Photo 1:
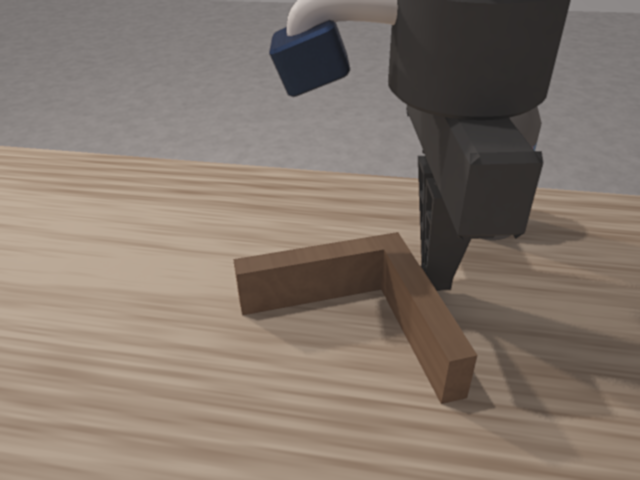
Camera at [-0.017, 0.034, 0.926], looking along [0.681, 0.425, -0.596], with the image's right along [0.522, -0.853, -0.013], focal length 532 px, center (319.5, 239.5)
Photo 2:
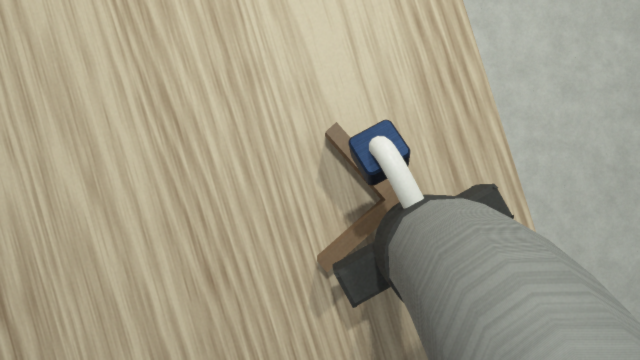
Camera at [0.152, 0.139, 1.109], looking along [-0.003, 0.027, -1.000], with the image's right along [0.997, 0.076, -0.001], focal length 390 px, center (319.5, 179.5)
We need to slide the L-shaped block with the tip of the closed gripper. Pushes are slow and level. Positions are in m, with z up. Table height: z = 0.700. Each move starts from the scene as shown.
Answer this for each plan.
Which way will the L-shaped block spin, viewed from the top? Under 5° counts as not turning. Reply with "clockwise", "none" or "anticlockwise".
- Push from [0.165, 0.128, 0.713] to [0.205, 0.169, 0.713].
clockwise
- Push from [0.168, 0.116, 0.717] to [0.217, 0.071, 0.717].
anticlockwise
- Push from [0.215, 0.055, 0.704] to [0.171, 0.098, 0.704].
clockwise
